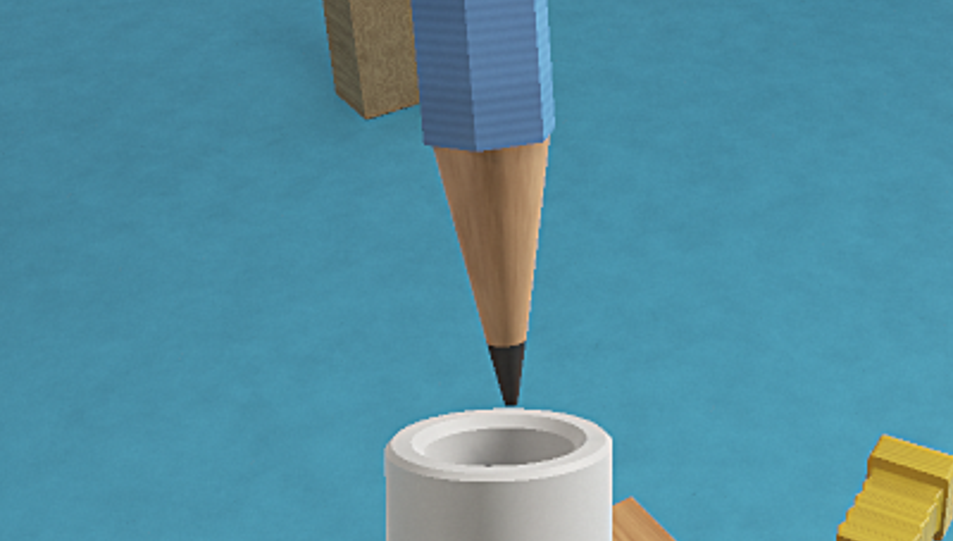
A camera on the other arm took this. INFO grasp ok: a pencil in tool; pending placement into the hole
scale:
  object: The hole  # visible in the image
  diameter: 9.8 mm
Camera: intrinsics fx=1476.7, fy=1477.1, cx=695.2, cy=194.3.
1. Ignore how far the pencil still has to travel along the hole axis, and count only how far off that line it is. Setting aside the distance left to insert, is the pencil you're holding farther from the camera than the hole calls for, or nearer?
Nearer

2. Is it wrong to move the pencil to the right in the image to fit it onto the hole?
Yes

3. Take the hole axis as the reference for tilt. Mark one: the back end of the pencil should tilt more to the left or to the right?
right

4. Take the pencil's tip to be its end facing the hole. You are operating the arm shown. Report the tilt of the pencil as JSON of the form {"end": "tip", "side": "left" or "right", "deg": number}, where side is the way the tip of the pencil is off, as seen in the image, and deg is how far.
{"end": "tip", "side": "right", "deg": 4}

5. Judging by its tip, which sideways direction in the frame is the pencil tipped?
Right

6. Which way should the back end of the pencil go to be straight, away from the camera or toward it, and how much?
Away from the camera, 7 degrees.
